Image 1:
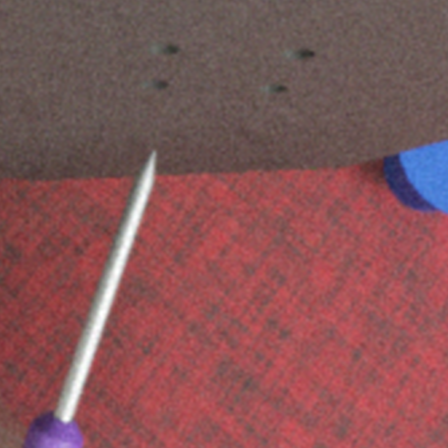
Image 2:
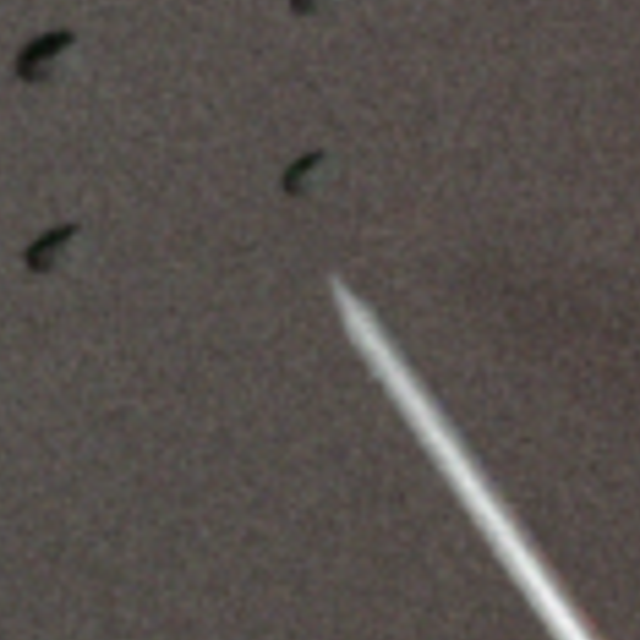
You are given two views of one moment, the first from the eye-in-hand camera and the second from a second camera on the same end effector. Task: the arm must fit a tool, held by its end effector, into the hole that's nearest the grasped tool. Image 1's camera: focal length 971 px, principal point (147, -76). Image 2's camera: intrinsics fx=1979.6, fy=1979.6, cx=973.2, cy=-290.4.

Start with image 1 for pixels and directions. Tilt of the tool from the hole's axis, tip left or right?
right

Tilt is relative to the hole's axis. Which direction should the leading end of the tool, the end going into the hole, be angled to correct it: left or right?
left

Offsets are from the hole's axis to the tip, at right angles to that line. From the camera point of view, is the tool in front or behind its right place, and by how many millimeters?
In front, 1.9 mm

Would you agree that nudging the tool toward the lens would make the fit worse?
Yes

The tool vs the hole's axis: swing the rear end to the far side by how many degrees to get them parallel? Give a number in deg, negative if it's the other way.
-12

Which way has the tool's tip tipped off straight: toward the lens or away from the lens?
Toward the lens, by 12°.
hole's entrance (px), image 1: (153, 85)
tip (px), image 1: (154, 150)
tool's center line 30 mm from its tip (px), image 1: (68, 399)
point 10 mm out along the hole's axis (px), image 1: (152, 163)
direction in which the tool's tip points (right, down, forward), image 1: [0.34, -0.92, 0.20]
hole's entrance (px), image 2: (310, 173)
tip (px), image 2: (332, 275)
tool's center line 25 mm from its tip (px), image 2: (564, 614)
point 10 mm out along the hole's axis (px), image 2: (369, 280)
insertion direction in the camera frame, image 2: [-0.58, -0.52, 0.63]
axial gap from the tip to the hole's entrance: 8.8 mm
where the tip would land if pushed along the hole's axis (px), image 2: (282, 182)
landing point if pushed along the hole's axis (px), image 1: (155, 81)

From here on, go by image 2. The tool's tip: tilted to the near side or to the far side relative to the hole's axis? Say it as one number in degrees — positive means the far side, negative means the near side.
-21

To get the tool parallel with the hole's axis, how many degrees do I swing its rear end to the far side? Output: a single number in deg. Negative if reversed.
-21
